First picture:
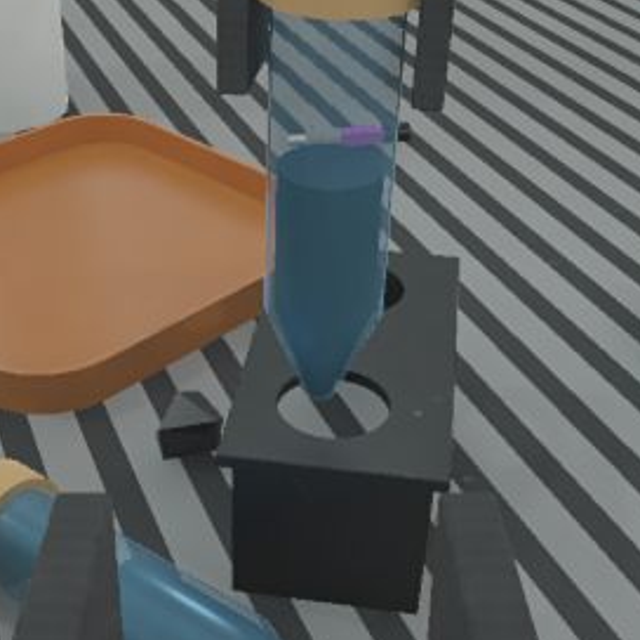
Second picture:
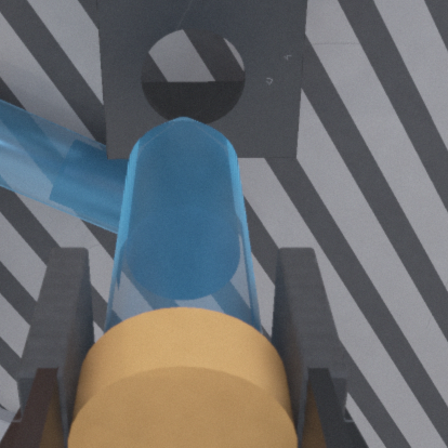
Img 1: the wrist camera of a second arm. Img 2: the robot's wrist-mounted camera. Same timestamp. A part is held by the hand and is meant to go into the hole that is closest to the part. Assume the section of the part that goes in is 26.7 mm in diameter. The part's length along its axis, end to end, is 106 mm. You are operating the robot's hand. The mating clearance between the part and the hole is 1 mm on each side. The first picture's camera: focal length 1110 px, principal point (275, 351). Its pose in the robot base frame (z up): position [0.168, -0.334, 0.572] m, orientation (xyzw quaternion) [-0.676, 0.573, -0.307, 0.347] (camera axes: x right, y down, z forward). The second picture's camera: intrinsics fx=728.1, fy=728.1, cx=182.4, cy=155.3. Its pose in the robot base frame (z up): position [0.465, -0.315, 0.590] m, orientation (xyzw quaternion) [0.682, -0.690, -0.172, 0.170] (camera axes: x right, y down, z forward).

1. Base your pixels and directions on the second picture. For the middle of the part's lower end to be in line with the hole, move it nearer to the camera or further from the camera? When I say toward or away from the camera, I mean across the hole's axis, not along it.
nearer
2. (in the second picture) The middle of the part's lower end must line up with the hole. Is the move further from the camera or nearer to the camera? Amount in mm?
nearer, 10 mm
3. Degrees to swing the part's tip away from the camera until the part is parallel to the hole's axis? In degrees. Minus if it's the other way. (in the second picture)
-0.5
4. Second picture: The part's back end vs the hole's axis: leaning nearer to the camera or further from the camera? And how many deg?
nearer, 0.5°
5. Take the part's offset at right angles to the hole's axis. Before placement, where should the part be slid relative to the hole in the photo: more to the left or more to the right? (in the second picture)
It should be slid more to the right.
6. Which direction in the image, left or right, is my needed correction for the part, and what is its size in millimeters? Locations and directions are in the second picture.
Right, 3 mm
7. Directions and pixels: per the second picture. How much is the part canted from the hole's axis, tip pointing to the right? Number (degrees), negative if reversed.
0.1
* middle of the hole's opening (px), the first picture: (333, 402)
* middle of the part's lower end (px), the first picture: (319, 392)
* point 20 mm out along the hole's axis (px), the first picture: (337, 335)
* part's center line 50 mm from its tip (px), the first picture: (328, 203)
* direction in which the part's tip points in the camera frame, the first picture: [-0.02, 0.83, 0.56]
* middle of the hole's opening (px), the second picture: (193, 78)
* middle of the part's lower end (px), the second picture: (183, 128)
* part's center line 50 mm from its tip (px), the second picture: (183, 230)
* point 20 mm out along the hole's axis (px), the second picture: (194, 108)
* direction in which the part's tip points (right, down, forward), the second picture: [0.00, -0.46, 0.89]
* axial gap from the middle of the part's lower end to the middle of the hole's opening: 10 mm
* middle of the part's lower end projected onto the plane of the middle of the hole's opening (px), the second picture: (183, 112)
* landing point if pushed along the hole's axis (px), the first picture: (317, 425)
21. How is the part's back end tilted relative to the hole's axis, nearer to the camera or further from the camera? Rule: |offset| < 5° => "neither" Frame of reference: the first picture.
neither
